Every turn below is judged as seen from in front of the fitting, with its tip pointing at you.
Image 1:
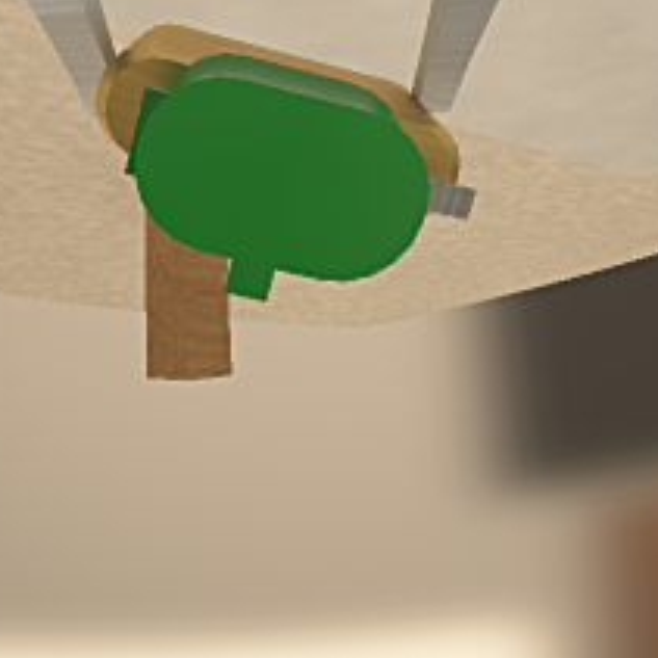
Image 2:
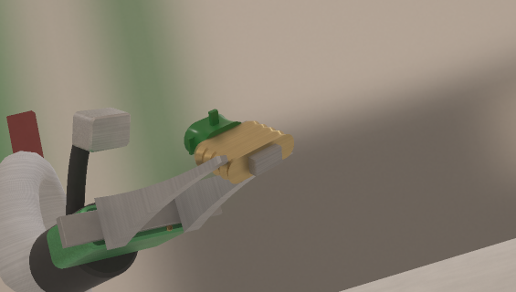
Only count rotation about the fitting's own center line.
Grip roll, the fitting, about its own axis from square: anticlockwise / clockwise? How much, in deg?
anticlockwise, 17°
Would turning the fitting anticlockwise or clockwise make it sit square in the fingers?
clockwise
